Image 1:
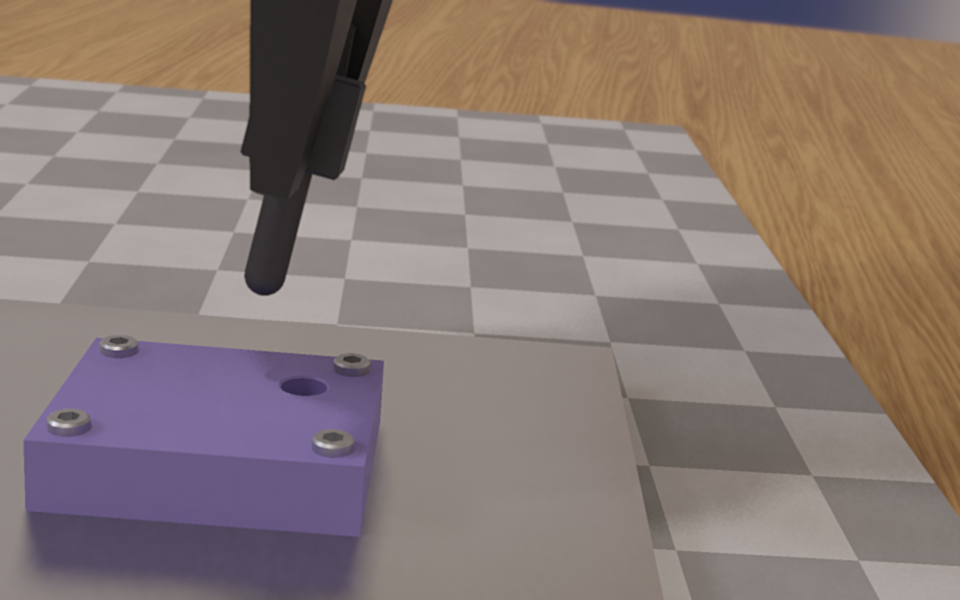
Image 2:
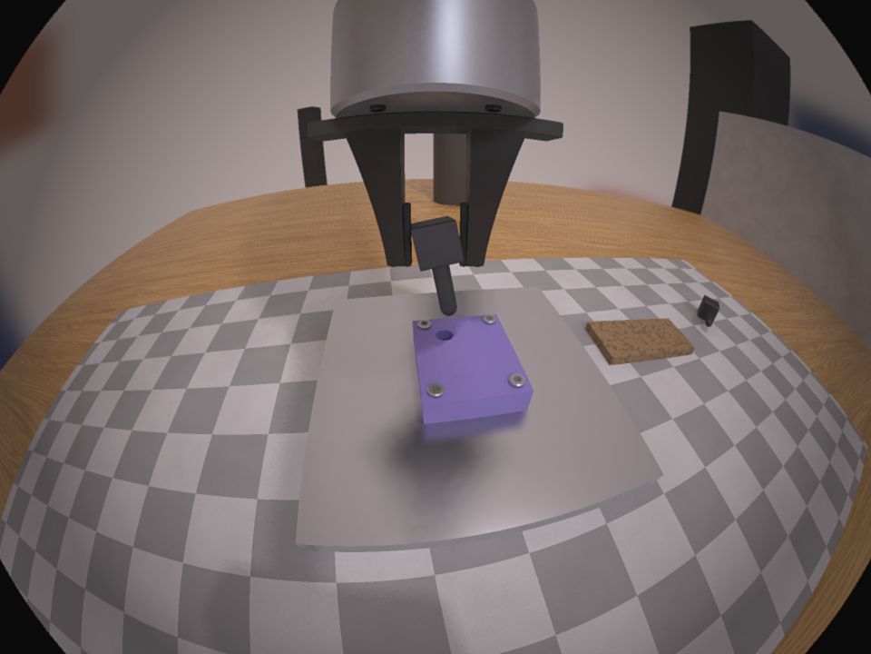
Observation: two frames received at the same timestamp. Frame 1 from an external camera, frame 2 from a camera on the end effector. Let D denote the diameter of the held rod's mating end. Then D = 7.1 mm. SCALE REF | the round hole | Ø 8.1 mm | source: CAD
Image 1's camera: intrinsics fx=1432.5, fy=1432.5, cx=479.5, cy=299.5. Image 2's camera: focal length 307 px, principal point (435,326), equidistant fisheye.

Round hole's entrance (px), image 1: (304,385)
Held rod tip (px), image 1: (260,294)
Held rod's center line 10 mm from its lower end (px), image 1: (274,238)
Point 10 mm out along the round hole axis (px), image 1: (306,332)
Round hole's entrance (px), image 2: (444,334)
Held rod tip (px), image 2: (450,314)
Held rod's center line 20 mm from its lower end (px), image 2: (440,269)
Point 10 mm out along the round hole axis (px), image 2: (445,316)
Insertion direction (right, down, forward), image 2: [0.00, 0.80, 0.60]
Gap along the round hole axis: 16.5 mm
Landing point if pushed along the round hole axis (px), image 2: (449,345)
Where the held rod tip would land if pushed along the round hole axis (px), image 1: (257,383)
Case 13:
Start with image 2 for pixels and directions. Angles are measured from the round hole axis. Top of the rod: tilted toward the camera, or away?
Away
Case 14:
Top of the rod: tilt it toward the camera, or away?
Toward
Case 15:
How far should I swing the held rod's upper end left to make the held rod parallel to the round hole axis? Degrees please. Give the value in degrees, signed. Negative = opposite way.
-11.9
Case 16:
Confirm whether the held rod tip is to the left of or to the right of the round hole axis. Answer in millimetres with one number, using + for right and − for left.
2.2
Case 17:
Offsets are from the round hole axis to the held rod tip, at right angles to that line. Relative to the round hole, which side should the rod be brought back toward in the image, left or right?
Left
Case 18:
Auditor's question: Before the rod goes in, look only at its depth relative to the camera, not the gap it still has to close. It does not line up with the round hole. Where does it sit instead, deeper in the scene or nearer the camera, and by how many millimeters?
Nearer the camera, 7.8 mm
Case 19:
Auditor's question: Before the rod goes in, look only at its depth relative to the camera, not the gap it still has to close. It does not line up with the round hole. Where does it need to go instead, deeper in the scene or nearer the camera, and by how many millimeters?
Deeper in the scene, 7.8 mm
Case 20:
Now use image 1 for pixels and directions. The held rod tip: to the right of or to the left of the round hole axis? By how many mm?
8.1 mm left
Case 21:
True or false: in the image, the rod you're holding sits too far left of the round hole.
True
